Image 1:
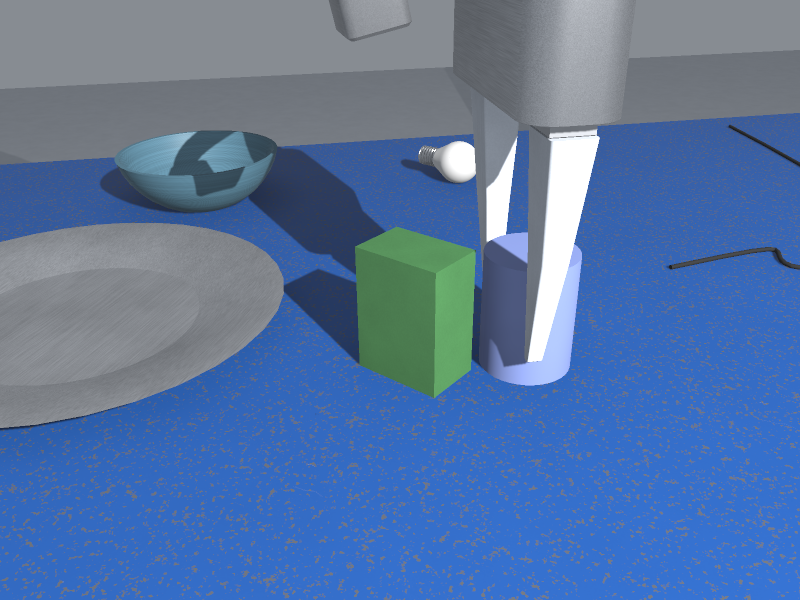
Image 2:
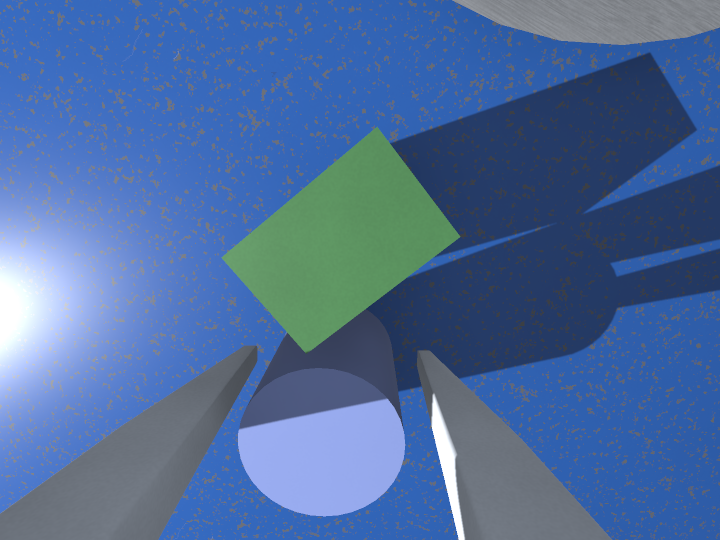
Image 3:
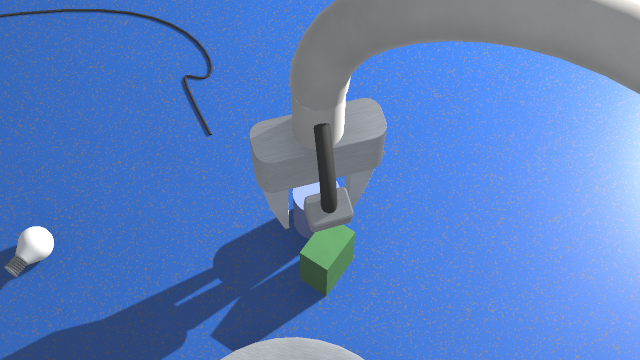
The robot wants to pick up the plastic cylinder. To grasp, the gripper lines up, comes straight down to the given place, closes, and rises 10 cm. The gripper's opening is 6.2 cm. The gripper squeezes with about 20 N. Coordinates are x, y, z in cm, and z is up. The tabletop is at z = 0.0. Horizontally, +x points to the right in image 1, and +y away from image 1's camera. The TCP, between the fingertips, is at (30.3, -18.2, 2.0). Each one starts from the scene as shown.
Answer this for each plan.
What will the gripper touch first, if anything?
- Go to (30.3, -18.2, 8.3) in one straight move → Nothing
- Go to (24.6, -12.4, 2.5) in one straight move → The plastic cylinder
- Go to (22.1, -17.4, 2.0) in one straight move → The tall block
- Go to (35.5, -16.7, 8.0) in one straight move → Nothing
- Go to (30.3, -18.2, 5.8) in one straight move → Nothing
